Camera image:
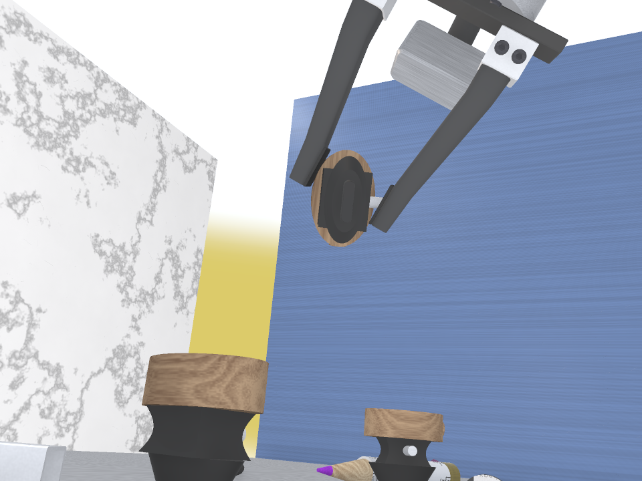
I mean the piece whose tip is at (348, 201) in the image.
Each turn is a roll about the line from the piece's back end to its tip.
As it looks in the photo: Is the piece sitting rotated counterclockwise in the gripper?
Yes
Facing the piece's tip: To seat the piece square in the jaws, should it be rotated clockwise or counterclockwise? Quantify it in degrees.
Clockwise, 23.9°
